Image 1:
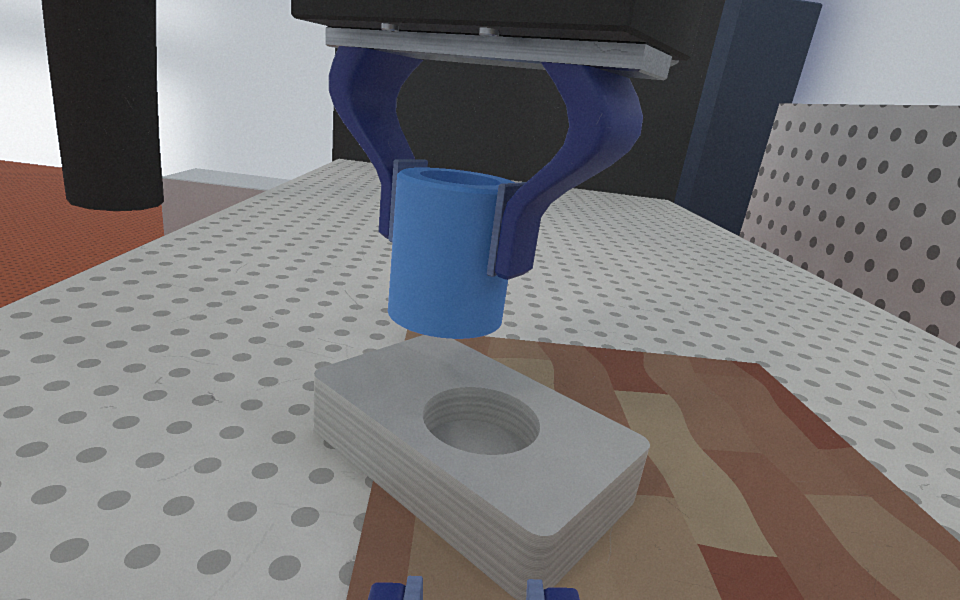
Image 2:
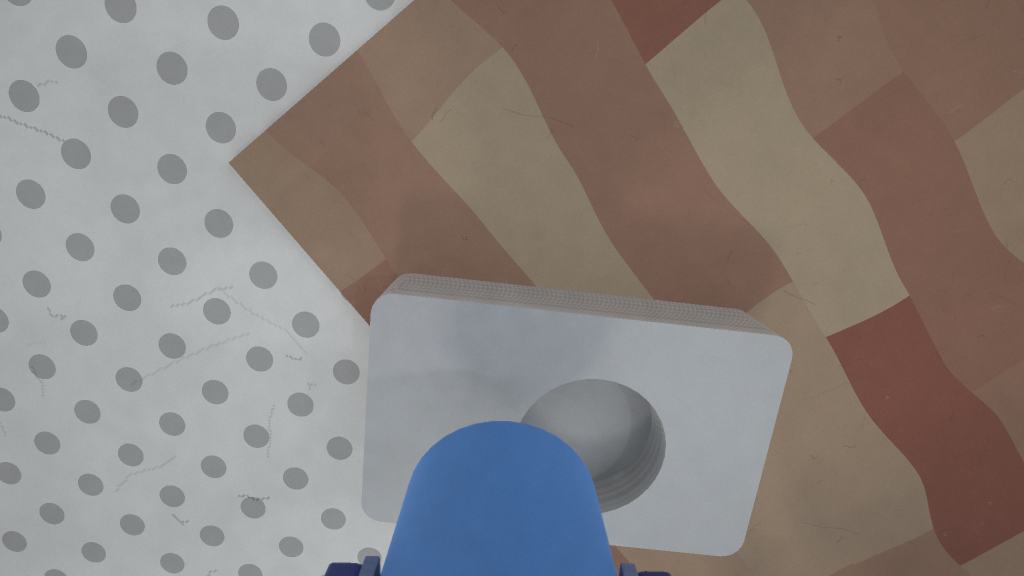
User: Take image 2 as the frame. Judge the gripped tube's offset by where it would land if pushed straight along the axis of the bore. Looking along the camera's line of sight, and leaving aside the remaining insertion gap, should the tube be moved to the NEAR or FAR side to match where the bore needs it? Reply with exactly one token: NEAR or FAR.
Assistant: FAR

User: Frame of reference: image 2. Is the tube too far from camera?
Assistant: No

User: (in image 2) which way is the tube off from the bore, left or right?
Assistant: left

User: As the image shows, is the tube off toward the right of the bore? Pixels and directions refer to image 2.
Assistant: No

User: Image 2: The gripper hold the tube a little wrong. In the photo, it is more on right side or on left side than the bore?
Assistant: Left side
